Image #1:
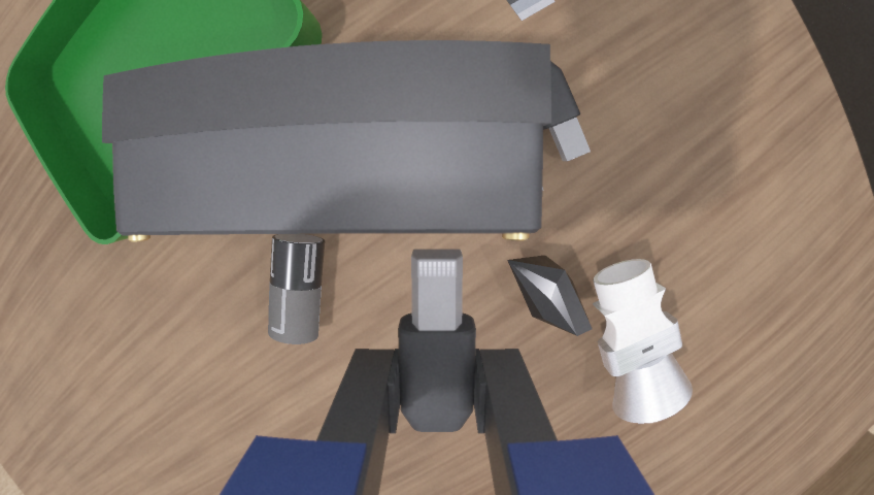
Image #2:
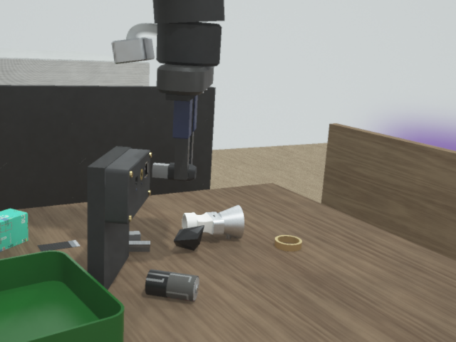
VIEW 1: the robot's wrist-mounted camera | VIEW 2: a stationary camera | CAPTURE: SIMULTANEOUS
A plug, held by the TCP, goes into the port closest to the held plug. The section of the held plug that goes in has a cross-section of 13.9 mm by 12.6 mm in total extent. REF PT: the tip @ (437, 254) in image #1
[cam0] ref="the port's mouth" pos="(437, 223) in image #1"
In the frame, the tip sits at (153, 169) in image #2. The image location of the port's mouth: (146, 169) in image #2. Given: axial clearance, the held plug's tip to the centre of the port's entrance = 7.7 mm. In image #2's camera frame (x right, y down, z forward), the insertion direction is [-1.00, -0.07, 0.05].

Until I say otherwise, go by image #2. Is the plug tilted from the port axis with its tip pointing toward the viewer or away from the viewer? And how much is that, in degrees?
0°
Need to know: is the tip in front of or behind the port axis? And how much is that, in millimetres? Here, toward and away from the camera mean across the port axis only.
0.0 mm
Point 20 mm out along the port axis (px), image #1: (436, 302)
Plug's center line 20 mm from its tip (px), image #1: (437, 330)
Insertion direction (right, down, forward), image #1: [0.00, -0.98, -0.17]
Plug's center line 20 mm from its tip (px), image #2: (171, 171)
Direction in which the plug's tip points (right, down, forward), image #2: [-1.00, -0.07, 0.05]
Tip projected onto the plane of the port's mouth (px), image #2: (146, 169)
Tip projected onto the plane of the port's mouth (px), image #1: (437, 223)
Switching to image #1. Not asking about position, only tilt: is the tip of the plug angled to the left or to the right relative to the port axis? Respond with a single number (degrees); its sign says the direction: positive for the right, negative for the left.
0
